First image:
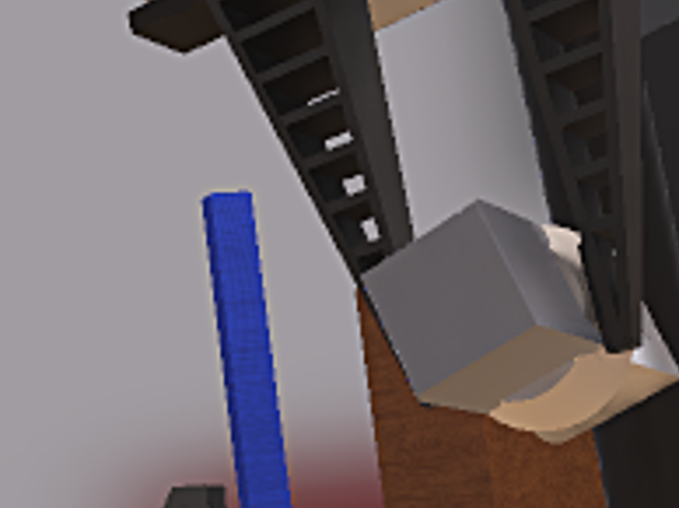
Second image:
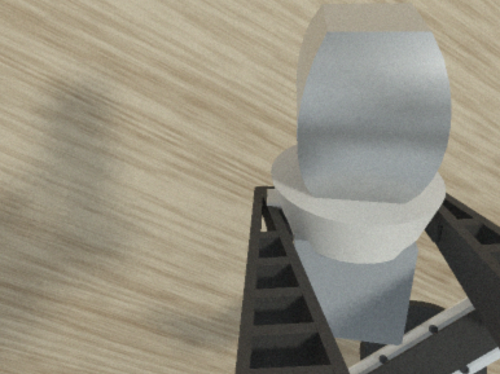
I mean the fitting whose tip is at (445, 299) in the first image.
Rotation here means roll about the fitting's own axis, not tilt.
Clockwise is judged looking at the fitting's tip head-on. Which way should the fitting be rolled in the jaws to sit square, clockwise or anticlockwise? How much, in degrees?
14° clockwise
